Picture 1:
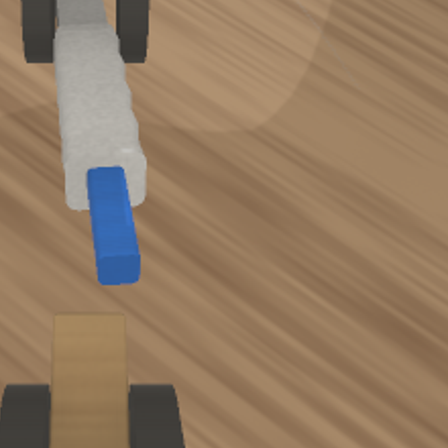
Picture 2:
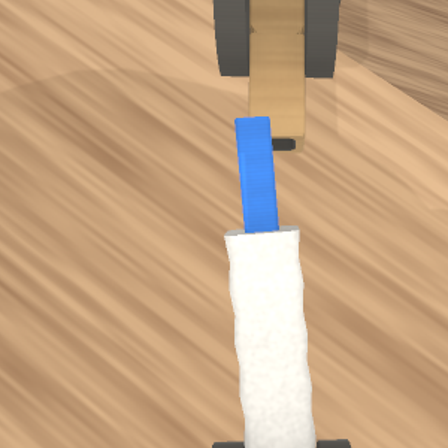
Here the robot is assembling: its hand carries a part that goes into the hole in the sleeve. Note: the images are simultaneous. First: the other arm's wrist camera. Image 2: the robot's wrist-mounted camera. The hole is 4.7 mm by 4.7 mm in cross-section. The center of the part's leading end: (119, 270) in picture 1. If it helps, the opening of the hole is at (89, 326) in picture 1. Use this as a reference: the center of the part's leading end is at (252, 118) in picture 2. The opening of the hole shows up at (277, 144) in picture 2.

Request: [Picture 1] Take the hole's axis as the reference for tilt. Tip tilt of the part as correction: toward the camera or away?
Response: As correction, the tip should be tilted 17.3° away from the camera.

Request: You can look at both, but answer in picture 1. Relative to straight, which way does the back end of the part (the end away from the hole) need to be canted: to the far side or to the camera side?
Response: Camera side

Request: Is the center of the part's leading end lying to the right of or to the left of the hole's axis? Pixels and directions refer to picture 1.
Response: right

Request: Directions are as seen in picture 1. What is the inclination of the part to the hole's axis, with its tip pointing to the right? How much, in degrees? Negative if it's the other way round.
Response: 5.0

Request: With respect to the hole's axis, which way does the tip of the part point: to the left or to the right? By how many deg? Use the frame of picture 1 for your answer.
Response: 5.0 deg right

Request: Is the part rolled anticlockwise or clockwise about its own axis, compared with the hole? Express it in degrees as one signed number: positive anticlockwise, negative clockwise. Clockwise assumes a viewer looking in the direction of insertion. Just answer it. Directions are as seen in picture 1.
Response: 0.0

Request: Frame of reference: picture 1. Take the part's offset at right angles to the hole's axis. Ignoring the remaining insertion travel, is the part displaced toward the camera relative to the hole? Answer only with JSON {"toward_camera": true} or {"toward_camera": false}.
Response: {"toward_camera": true}

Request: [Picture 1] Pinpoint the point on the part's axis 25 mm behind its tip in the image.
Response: (96, 119)

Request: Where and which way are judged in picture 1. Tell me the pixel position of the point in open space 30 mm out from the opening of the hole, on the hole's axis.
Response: (89, 103)

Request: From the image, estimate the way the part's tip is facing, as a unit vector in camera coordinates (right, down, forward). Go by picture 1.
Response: [0.08, 0.56, -0.82]

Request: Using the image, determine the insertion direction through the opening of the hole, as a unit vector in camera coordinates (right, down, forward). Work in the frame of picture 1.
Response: [0.00, 0.78, -0.62]

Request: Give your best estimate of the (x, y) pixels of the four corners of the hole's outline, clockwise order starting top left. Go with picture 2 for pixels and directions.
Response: (259, 138), (294, 138), (294, 150), (260, 150)

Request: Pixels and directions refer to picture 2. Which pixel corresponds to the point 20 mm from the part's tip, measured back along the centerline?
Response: (267, 285)

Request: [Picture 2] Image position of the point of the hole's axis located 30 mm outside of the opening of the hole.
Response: (277, 368)

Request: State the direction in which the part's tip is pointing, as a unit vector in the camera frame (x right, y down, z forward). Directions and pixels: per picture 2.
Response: [-0.07, -0.99, -0.14]

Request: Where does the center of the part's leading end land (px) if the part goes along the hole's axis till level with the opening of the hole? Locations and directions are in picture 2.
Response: (252, 111)

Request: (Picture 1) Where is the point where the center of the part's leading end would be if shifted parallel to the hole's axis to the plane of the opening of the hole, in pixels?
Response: (119, 278)

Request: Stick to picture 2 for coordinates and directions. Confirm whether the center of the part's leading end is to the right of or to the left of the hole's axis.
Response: left

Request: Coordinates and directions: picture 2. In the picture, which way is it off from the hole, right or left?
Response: left

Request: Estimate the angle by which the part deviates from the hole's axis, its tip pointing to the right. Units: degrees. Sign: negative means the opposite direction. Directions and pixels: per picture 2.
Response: -5.2

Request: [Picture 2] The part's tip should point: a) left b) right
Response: b
